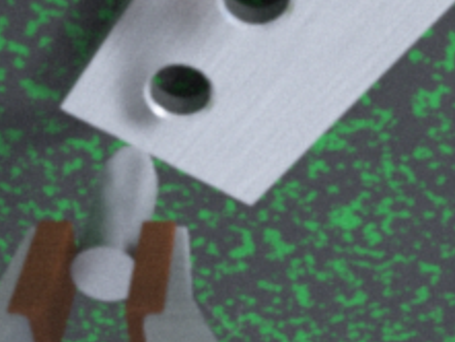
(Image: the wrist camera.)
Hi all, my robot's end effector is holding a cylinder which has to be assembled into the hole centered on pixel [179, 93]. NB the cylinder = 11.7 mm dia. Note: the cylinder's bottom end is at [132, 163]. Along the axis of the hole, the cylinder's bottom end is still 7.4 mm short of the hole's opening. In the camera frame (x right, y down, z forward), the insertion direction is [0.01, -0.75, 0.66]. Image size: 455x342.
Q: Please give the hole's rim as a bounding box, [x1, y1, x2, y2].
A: [148, 67, 211, 118]
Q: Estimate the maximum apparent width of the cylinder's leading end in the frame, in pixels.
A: 41 px
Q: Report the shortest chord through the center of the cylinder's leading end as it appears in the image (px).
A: 34 px
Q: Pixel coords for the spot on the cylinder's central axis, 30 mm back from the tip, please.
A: [109, 257]
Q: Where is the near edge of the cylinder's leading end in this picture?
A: [134, 146]
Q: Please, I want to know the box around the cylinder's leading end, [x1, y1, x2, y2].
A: [112, 146, 152, 180]
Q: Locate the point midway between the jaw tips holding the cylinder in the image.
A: [110, 247]
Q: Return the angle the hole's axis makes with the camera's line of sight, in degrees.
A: 38.0°
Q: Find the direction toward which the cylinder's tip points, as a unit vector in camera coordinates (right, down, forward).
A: [0.00, -0.63, 0.78]
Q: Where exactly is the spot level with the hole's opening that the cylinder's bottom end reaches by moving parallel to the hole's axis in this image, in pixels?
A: [136, 139]
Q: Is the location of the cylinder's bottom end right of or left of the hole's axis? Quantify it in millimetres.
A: left, 7.2 mm
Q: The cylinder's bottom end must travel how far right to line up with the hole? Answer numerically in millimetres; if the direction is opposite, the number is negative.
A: 7.2
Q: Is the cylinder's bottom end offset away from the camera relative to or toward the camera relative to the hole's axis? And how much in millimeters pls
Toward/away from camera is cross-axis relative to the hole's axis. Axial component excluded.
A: away, 13.5 mm
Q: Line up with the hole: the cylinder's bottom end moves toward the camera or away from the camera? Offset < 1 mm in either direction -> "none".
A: toward
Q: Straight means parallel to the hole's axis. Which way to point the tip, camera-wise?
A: Toward the camera.
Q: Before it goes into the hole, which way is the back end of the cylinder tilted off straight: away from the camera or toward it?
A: The back end is tilted 9.5° toward the camera.
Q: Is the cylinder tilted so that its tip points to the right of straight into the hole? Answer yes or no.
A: yes
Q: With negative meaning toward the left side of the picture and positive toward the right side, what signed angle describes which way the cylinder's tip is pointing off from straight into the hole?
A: +1.7°
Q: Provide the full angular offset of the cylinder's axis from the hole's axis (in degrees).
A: 9.7°
